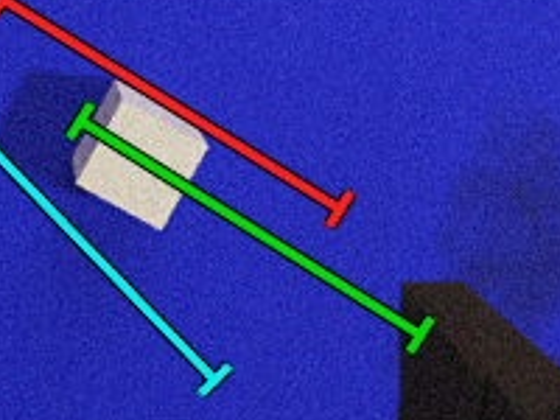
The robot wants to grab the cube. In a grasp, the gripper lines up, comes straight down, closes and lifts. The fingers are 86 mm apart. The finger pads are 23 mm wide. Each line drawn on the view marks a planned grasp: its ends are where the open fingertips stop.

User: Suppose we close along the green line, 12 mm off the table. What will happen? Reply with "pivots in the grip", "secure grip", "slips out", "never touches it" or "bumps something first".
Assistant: secure grip
